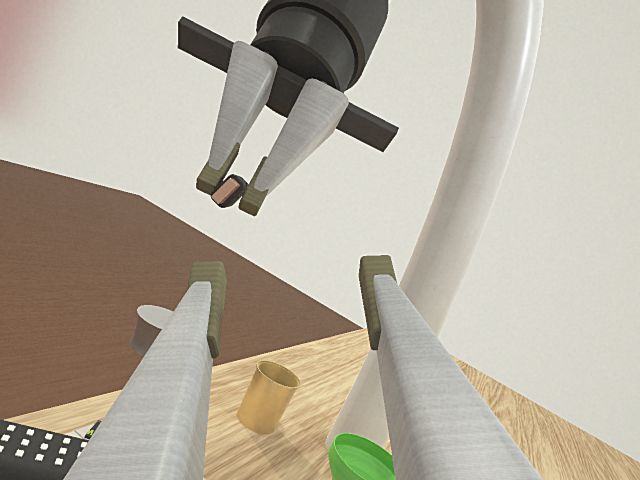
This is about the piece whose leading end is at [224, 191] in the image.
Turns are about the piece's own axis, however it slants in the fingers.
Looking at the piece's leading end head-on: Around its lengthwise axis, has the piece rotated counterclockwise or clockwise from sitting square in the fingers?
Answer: Clockwise

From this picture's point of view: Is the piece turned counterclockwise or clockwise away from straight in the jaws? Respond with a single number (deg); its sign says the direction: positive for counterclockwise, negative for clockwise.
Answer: -19.9
